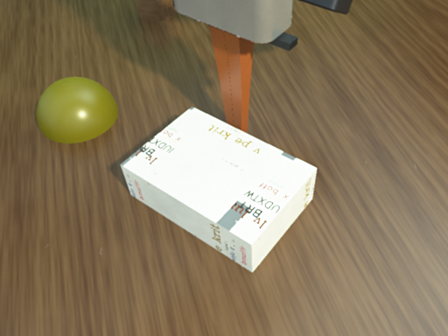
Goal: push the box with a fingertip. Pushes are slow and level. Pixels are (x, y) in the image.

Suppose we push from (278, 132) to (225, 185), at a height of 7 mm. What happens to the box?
It slides along with almost no turn.
